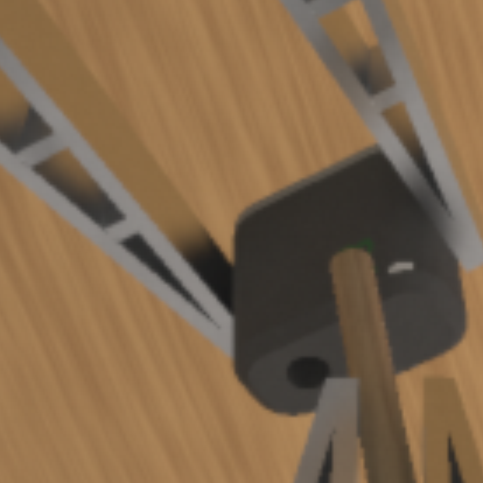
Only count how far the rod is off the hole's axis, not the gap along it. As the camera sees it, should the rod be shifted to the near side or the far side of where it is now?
the far side

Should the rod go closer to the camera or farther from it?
Farther

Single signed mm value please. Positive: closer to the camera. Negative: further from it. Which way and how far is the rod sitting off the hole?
15.0

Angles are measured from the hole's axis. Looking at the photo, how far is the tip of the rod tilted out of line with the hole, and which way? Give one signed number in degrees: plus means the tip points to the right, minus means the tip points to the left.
-4.0°

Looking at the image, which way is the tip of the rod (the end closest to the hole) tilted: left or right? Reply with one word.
left

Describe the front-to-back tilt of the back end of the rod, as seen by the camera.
Leaning away from the camera

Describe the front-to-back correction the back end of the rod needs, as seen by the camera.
Leaning toward the camera

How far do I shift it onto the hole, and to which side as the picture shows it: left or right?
5.1 mm to the left

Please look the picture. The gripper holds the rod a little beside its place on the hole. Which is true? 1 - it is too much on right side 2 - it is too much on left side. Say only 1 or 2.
1

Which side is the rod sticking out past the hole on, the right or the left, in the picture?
right
